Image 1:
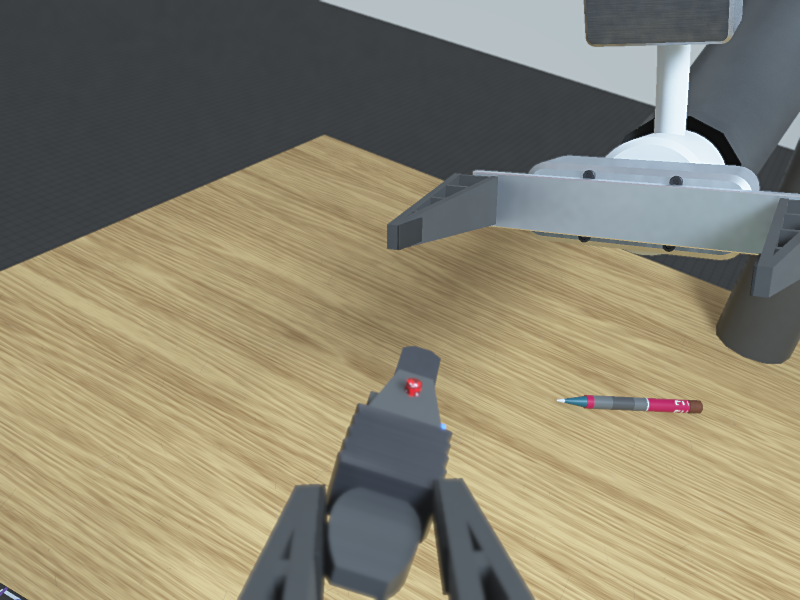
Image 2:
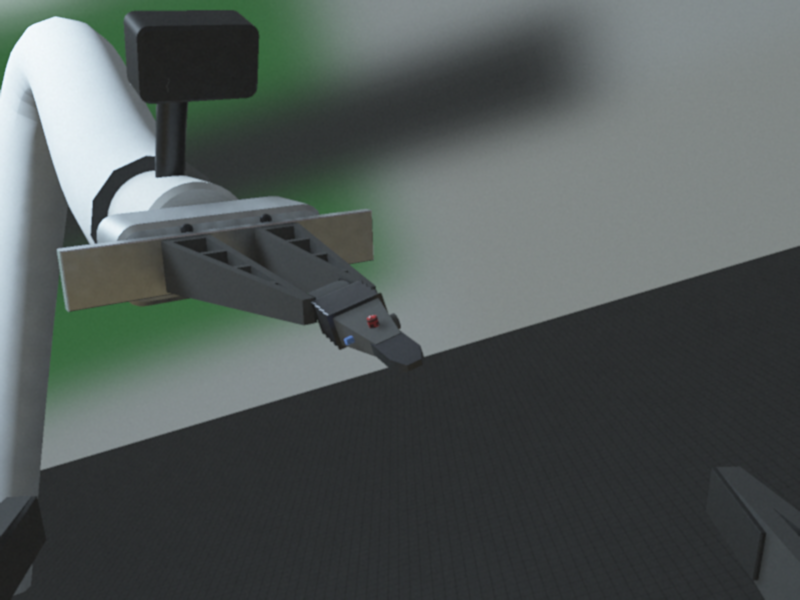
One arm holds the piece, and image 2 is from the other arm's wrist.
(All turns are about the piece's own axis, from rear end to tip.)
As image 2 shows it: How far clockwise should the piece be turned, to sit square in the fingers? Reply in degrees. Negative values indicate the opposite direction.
16
